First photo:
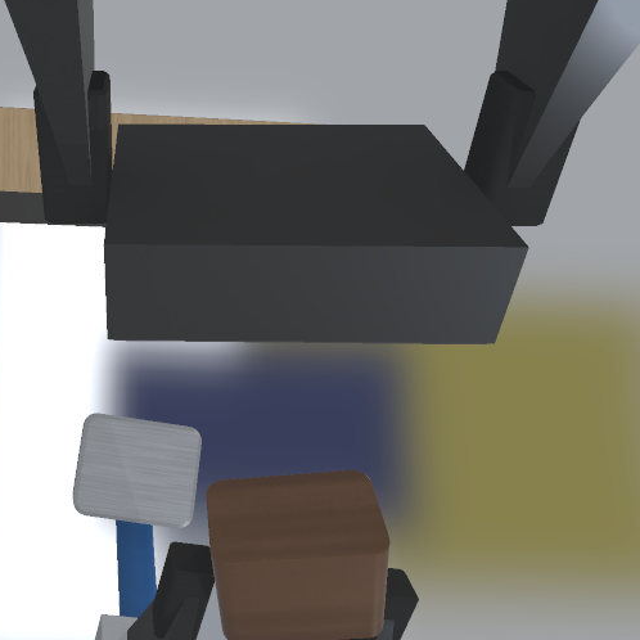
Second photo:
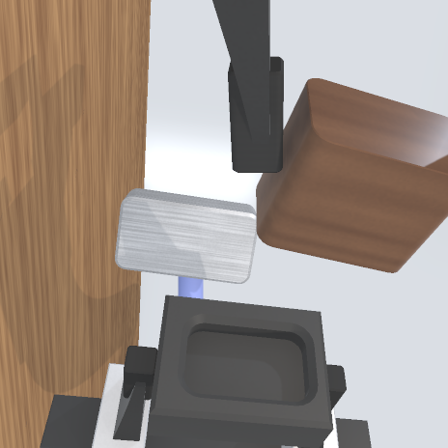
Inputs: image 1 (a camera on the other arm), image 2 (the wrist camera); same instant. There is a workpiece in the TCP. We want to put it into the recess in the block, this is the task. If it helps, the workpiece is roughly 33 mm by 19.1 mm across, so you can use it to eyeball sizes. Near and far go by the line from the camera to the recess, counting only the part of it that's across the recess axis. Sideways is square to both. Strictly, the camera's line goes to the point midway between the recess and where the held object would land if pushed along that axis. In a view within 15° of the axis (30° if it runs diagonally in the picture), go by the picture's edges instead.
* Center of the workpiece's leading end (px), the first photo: (293, 514)
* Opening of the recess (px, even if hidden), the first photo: (285, 267)
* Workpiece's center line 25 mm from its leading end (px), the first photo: (296, 588)
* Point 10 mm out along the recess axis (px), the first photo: (278, 318)
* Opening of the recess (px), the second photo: (249, 357)
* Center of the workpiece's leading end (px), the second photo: (327, 226)
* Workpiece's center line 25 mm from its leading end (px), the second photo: (384, 140)
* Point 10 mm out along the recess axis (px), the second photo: (255, 340)
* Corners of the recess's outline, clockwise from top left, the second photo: (190, 317), (306, 330), (312, 400), (183, 388)
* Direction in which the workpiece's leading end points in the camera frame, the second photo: [-0.31, 0.66, 0.69]
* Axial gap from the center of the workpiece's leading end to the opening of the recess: 55.6 mm
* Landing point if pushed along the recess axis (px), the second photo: (272, 350)
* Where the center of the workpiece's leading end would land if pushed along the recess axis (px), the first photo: (336, 278)
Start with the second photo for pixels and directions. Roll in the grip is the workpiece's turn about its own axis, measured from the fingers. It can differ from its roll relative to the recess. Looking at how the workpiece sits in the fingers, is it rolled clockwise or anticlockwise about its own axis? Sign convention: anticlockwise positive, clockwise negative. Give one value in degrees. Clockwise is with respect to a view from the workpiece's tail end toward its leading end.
2.0
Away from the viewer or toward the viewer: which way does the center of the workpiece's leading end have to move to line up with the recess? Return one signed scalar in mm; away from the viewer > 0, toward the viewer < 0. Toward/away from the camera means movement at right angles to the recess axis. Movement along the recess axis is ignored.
-5.3
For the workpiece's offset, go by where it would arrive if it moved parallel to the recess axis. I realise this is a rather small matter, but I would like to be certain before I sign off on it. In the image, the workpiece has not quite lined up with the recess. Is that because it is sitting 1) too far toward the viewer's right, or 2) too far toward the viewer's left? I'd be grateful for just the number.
1
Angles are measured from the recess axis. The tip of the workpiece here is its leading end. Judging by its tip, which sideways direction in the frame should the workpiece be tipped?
Right
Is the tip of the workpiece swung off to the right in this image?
No.
